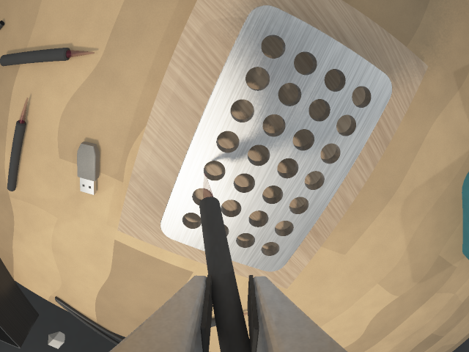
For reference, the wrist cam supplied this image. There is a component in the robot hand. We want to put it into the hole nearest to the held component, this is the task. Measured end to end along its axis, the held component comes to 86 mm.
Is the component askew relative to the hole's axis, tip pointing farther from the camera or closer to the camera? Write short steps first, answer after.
Tip at (204, 174)
50 mm back along its center line: (219, 263)
If it were straight, that would be at (188, 240)
The difference has a component of 20.6 px farther from the camera
At about 2.31 px/mm, that's 20.6 / 2.31 = 8.9 mm
Its back end leans asin(8.9 / 50) = 10° that way, so its tip points closer to the camera
So: closer
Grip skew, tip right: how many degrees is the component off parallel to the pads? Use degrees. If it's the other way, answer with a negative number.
-10
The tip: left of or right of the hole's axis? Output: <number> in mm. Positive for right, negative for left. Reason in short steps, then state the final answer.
Tip at (204, 174), hole at (214, 170)
Gap along the axis ≈ 8.7 mm
Pushed straight in, it lands at (206, 167)
Its miss has a component of 8.5 px left
Scale that way ≈ 1.98 px/mm
Offset = 8.5 / 1.98 = 4.3 mm
So: -4.3
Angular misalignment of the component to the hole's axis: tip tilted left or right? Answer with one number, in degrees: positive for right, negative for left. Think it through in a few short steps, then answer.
Tip at (204, 174)
50 mm back along its center line: (219, 263)
If it were straight, that would be at (188, 240)
The difference has a component of 35.3 px right
At about 3.11 px/mm, that's 35.3 / 3.11 = 11.4 mm
Its back end leans asin(11.4 / 50) = 13° that way, so its tip points left
So: -13
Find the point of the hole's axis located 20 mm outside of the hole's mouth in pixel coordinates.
(211, 189)
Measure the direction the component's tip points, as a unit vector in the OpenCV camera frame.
[-0.18, -0.60, 0.78]
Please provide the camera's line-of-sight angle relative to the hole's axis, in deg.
24°
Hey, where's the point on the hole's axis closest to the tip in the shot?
(213, 178)
